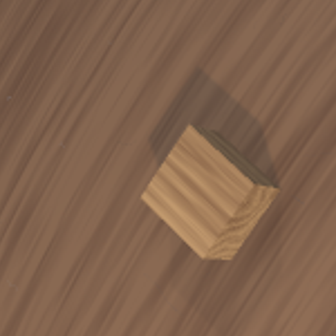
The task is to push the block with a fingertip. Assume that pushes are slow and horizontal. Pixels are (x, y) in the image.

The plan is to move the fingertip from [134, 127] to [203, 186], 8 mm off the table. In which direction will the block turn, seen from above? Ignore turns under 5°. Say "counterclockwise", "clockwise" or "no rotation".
no rotation
